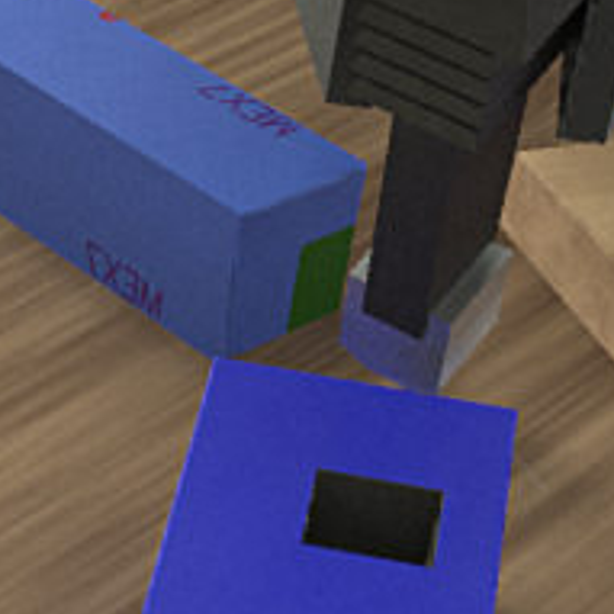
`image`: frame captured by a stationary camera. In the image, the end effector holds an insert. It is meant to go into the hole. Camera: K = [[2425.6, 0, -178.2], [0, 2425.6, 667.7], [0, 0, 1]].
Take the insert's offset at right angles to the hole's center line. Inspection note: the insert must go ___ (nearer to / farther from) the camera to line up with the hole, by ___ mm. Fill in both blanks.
Nearer to, 12.6 mm
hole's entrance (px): [373, 516]
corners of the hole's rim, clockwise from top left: [318, 468], [443, 491], [432, 567], [302, 543]
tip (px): [411, 361]
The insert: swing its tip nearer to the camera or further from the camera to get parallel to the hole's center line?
nearer
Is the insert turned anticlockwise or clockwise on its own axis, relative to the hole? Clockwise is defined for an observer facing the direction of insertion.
clockwise
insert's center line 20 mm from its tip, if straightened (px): [449, 192]
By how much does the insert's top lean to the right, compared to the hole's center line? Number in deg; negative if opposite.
-1.0
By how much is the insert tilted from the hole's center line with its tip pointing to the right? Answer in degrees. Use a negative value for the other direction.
+1.0
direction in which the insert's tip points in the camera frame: [0.08, 0.54, 0.84]
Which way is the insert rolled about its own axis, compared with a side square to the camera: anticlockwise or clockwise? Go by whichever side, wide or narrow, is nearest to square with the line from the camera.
clockwise
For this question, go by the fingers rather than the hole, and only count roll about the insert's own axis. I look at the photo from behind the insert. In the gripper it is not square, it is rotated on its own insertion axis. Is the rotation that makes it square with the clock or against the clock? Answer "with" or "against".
against
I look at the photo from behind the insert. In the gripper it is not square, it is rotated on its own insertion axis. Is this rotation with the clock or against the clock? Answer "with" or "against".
with
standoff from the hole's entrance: 11.1 mm
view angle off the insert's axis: 40.4°
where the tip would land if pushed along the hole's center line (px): [392, 448]
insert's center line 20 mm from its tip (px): [437, 228]
